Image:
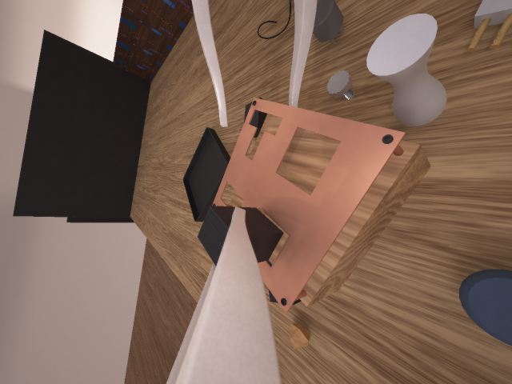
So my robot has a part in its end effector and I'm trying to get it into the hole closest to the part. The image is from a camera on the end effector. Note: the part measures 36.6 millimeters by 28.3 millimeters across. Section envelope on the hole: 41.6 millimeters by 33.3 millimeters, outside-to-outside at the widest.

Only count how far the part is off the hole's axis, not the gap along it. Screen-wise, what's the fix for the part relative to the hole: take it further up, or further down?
Take it further down on the screen.

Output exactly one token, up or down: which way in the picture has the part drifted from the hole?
up

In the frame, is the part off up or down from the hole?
up

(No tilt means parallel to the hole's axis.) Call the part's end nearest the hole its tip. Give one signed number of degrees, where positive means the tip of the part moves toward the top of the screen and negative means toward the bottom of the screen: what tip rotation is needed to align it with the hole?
-2

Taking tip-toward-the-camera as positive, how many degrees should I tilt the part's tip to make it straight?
4 degrees

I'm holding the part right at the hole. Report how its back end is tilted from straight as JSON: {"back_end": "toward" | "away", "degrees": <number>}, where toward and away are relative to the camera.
{"back_end": "toward", "degrees": 4}
